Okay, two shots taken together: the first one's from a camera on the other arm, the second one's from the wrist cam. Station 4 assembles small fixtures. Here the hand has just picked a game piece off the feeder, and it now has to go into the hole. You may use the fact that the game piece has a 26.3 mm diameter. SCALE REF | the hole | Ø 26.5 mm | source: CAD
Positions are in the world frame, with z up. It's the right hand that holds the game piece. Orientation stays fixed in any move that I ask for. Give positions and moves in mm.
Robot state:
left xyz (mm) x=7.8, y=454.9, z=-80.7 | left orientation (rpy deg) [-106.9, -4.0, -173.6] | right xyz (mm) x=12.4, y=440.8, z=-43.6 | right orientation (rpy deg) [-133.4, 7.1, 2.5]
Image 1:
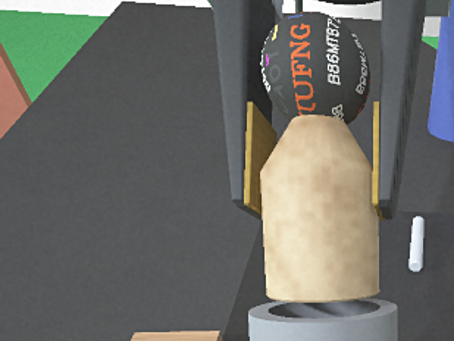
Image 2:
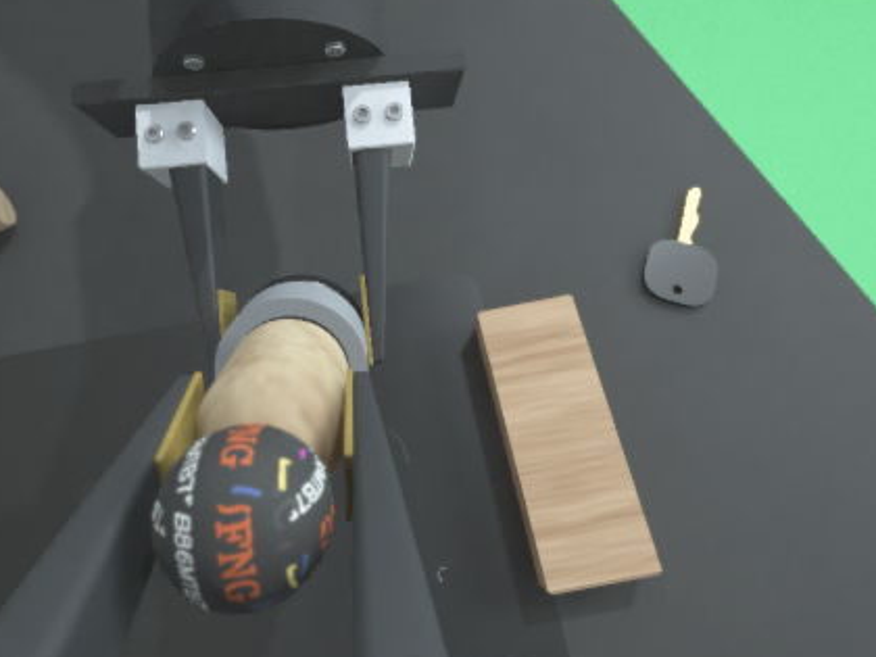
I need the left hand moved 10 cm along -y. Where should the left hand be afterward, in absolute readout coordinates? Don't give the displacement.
x=7.8, y=354.9, z=-80.7
